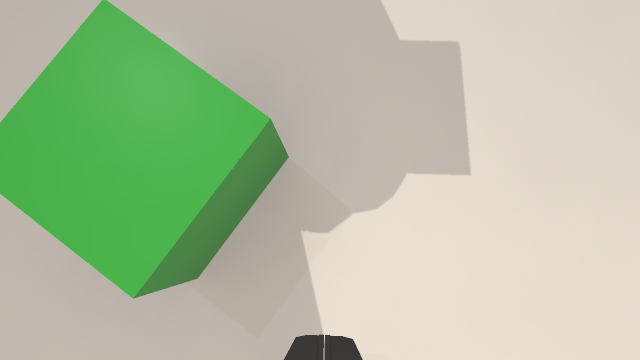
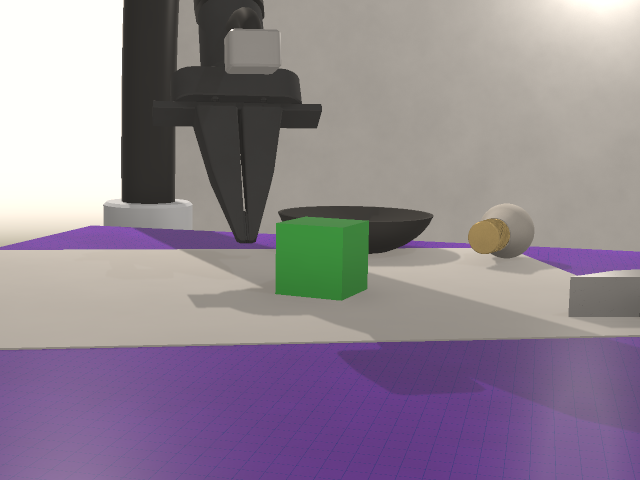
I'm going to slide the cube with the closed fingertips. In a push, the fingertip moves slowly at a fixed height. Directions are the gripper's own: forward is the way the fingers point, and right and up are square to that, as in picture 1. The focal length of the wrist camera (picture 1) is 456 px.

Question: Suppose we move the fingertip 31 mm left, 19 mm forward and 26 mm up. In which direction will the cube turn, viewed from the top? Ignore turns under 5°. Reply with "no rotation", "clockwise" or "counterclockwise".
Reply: no rotation
